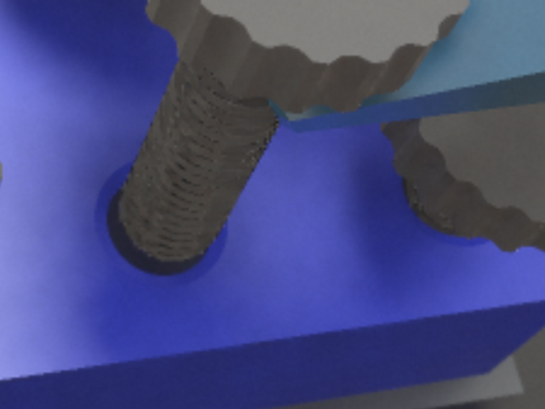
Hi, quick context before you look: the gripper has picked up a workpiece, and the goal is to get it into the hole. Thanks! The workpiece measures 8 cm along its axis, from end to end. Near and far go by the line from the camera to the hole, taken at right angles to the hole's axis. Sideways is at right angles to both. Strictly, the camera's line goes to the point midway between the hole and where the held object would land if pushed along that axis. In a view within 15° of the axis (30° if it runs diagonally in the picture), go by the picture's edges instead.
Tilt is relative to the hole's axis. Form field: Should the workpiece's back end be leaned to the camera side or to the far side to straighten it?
The back end should be leaned 2° to the camera side.

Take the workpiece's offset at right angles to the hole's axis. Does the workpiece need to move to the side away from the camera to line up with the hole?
No

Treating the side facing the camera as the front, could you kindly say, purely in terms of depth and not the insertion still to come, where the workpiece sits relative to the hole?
Behind it
